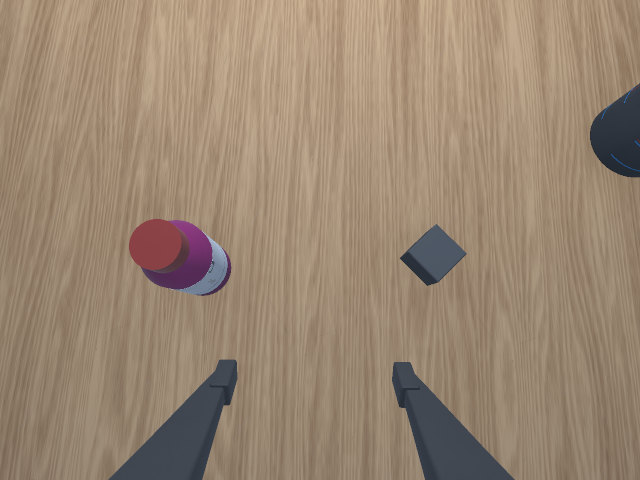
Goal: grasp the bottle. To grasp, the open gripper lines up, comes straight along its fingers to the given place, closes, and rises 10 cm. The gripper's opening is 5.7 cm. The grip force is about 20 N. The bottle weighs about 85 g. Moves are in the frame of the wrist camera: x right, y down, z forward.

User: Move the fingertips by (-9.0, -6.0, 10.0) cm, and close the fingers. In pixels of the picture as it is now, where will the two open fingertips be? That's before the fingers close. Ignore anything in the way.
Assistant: (124, 218) and (217, 220)

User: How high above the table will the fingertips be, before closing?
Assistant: 7.2 cm

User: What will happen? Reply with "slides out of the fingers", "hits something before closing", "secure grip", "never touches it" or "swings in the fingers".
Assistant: secure grip

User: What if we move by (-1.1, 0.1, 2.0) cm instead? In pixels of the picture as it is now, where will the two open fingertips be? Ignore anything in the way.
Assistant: (220, 356) and (356, 358)

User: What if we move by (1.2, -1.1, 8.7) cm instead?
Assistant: (288, 302) and (385, 304)
